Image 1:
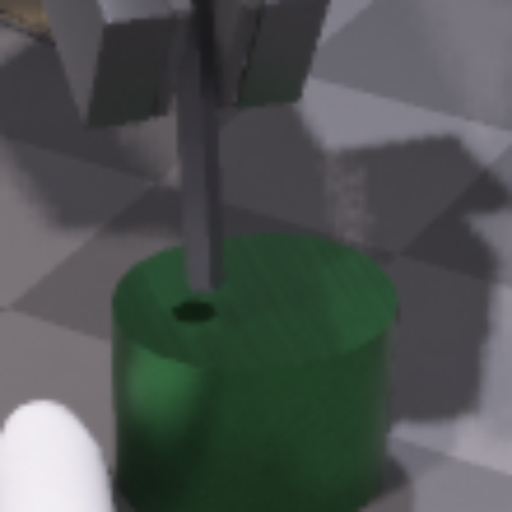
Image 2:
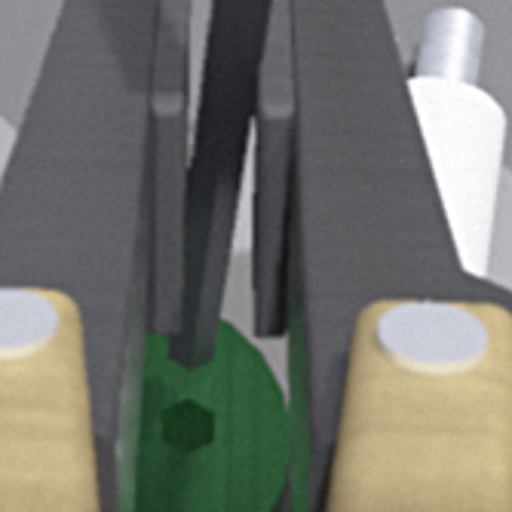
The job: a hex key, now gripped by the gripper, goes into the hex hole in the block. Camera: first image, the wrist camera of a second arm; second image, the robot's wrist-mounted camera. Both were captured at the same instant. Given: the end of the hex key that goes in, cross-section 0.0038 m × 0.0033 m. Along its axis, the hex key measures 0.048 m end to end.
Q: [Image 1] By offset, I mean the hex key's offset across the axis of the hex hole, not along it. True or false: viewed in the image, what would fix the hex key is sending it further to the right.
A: False
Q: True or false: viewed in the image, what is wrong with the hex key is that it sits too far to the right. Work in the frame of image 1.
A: True
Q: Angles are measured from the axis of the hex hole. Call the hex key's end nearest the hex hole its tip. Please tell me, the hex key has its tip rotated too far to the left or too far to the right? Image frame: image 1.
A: Too far to the right.
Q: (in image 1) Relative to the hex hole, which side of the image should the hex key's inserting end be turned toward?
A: Left
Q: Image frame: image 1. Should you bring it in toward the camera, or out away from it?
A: Out away from it
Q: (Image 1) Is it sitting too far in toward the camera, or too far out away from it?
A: Too far in toward the camera
